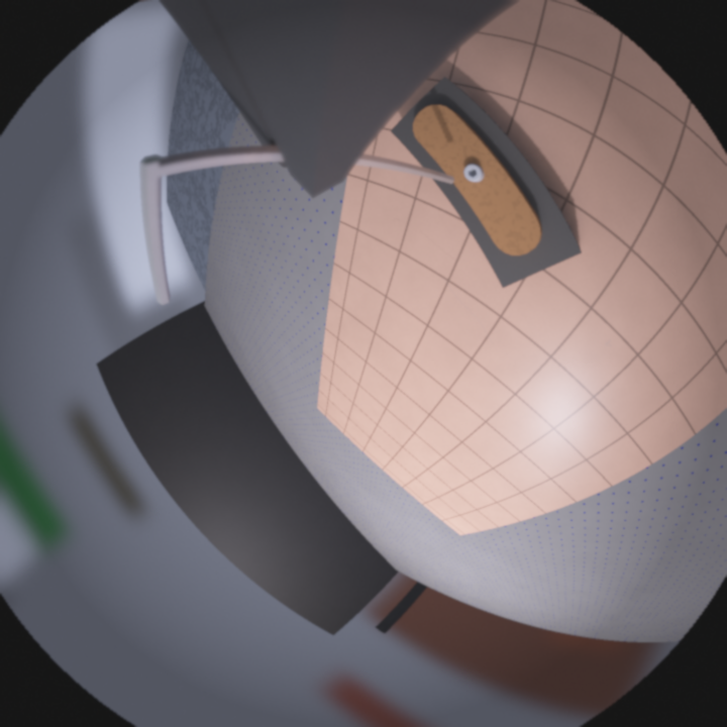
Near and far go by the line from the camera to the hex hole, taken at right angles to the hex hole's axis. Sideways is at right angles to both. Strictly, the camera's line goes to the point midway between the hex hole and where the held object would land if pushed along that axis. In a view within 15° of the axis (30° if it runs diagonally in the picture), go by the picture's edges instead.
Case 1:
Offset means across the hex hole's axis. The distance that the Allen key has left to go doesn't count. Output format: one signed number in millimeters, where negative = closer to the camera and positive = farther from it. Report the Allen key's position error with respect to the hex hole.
2.7
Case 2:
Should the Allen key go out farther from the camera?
No
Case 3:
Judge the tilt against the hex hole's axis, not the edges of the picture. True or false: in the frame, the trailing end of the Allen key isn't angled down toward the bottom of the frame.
True
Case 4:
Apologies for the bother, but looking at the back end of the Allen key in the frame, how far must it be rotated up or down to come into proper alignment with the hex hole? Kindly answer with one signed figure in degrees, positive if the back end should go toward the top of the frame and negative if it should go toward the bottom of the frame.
-4°
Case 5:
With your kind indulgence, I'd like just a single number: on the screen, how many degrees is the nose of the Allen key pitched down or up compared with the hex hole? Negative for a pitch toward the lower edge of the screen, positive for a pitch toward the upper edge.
-4°
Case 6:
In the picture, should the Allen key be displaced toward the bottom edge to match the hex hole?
No
